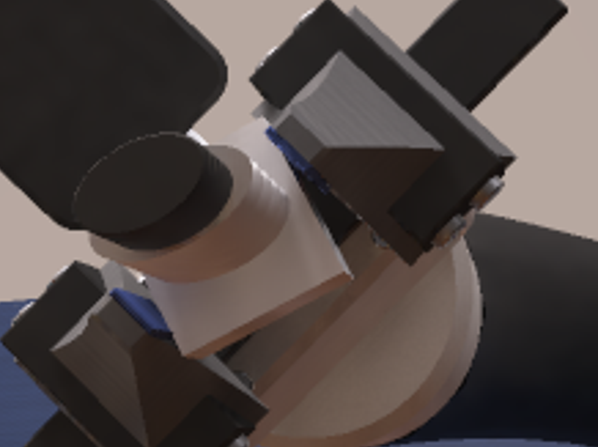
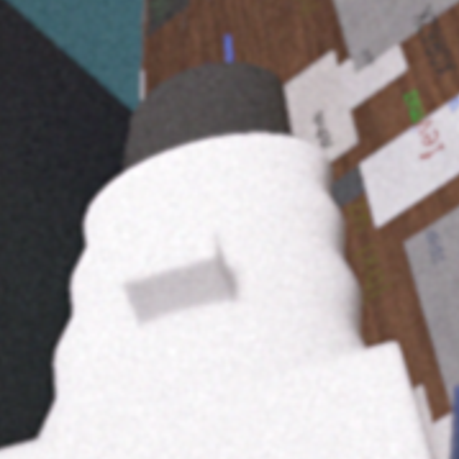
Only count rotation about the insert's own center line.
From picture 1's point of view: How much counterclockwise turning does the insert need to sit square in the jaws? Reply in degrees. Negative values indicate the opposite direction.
18

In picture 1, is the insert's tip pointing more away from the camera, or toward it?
toward
